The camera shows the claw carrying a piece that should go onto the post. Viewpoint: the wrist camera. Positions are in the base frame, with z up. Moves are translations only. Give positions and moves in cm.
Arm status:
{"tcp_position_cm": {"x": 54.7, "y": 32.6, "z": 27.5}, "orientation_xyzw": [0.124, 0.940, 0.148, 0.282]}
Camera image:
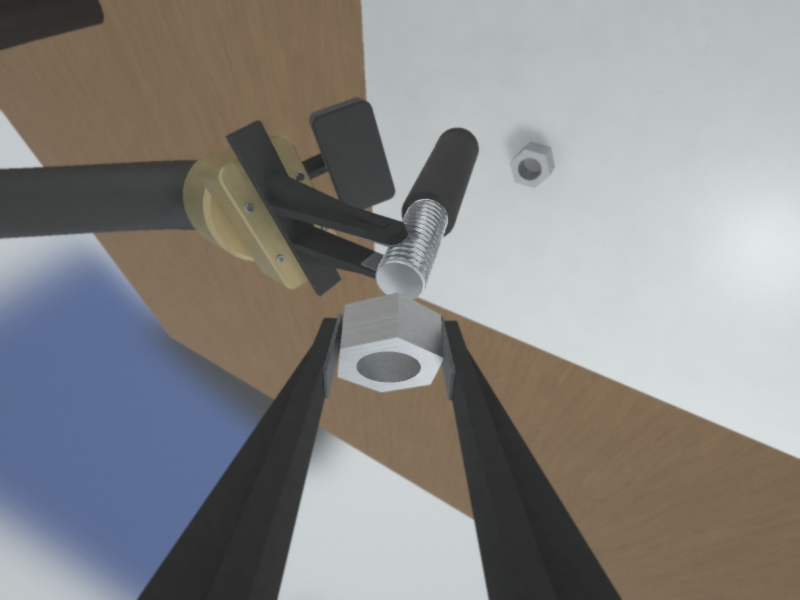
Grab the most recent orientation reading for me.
[0.124, 0.940, 0.148, 0.282]
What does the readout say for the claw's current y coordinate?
32.6
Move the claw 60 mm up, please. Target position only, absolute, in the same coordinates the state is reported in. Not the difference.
{"x": 54.7, "y": 32.6, "z": 33.5}
